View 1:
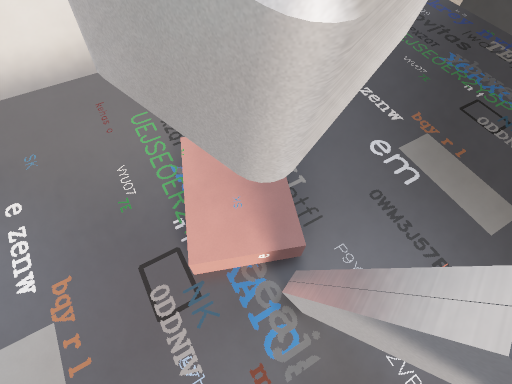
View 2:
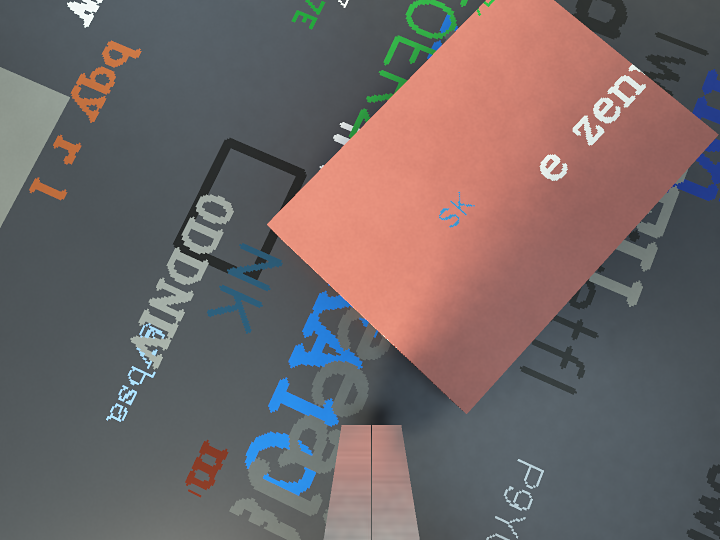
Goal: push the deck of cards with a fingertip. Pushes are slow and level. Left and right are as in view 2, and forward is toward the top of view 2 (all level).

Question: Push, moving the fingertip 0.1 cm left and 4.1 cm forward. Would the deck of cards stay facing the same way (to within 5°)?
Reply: No
